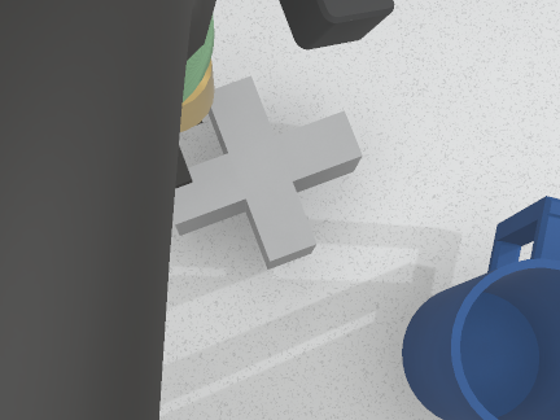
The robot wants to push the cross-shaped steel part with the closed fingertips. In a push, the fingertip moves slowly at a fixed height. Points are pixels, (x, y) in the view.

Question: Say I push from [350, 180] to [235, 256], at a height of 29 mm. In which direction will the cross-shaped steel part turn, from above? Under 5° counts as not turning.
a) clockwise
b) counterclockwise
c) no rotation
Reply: a
